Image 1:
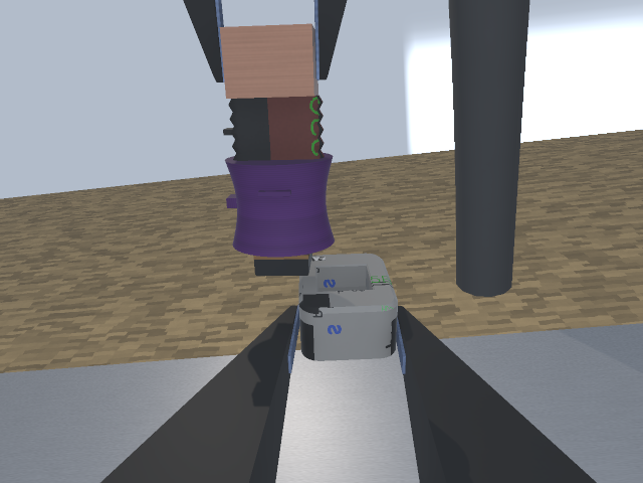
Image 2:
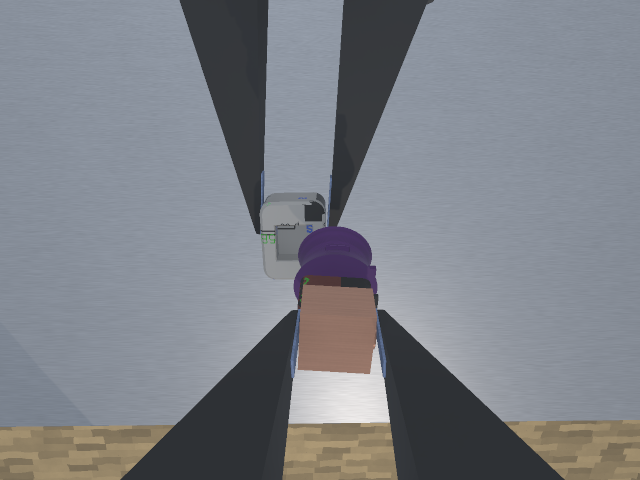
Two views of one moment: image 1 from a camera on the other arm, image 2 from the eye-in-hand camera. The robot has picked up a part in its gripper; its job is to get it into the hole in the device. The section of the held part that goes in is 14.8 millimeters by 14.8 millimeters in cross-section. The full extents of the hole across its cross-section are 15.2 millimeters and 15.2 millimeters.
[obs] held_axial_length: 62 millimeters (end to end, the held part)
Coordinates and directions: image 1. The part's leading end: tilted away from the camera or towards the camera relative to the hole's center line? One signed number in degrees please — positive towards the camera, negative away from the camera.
5
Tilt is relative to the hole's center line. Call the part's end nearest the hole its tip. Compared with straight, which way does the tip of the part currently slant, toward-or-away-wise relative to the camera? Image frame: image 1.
Toward the camera
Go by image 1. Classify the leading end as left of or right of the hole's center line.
left
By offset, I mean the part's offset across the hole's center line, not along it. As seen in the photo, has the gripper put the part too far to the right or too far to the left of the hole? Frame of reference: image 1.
It has put it too far to the left.
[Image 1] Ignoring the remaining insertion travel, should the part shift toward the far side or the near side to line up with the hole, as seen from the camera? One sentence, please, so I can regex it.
It should shift toward the near side.
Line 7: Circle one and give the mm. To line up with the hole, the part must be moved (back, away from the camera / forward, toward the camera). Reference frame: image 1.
Forward, toward the camera, 0.7 mm
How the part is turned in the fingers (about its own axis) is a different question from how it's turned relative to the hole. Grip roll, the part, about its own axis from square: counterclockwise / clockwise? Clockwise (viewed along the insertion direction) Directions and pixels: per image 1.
clockwise
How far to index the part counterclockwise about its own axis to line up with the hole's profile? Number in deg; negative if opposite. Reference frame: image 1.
5
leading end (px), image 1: (285, 266)
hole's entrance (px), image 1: (343, 276)
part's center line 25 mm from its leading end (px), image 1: (280, 180)
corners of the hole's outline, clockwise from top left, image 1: (316, 266), (366, 264), (373, 288), (317, 290)
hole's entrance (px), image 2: (294, 243)
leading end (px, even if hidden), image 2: (334, 248)
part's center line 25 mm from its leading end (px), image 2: (335, 278)
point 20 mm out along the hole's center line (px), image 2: (289, 262)
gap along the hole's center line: 0.0037 m
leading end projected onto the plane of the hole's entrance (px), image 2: (334, 244)
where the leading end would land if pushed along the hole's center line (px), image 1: (285, 277)
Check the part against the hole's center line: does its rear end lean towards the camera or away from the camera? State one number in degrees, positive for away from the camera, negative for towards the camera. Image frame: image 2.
5
